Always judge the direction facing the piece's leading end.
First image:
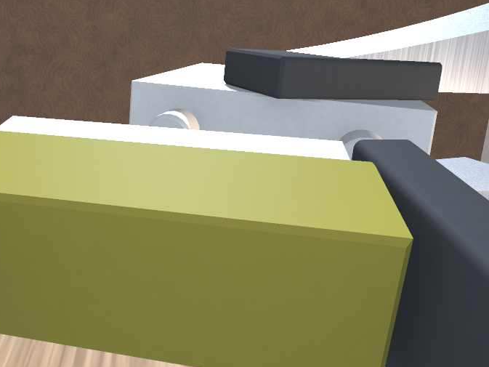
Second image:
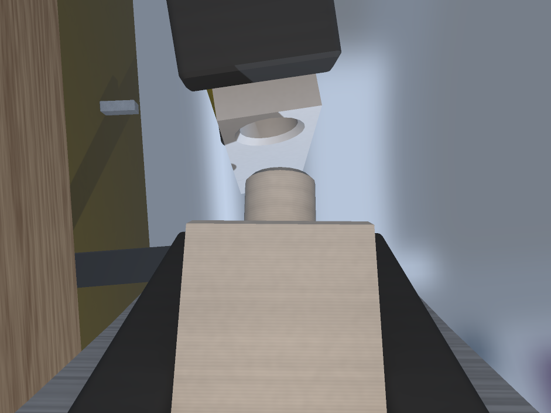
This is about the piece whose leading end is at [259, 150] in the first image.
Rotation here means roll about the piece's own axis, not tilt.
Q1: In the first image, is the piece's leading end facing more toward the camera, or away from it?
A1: toward
